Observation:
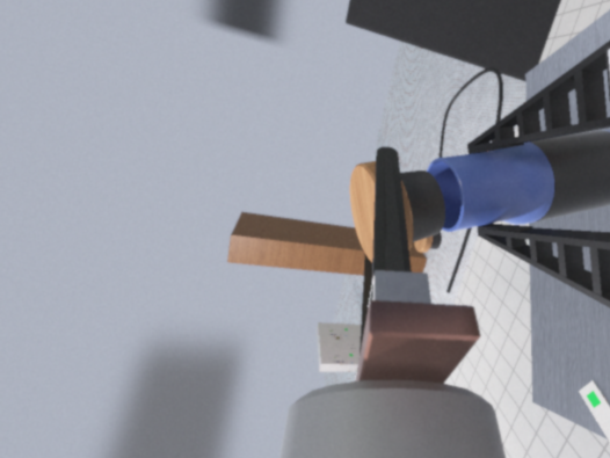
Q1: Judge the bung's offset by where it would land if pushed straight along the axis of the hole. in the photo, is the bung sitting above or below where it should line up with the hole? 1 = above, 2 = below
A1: 2

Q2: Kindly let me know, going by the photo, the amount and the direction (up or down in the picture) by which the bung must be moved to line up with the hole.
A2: Up, 2.4 mm

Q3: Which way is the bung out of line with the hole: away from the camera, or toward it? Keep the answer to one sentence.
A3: It is out of line toward the camera.

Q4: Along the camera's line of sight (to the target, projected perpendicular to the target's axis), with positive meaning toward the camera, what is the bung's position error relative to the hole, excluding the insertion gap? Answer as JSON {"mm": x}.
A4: {"mm": 4.4}

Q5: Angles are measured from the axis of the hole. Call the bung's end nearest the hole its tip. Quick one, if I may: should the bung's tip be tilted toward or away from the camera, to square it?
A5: Toward

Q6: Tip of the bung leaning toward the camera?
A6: No

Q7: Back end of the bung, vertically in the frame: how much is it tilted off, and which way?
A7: 2.1°, down

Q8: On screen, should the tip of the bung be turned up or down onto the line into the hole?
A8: down

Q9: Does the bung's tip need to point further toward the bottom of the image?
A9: Yes
